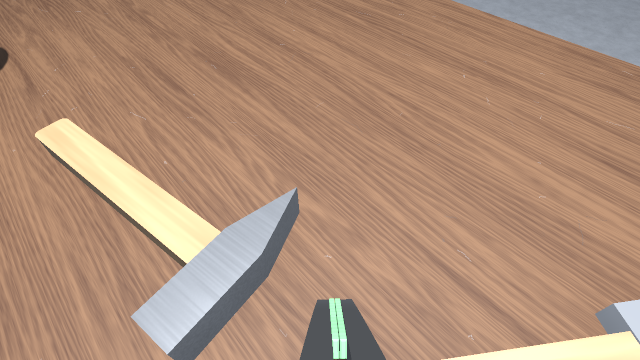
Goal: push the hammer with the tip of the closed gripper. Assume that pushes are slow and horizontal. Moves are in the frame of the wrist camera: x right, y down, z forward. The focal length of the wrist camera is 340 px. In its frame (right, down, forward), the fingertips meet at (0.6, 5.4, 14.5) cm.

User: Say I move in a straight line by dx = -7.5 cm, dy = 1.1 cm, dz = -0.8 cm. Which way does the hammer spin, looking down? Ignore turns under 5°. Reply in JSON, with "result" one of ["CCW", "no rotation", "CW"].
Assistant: {"result": "CW"}

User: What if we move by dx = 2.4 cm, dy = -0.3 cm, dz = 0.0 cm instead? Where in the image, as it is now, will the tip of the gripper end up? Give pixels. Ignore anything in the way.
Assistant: (390, 298)
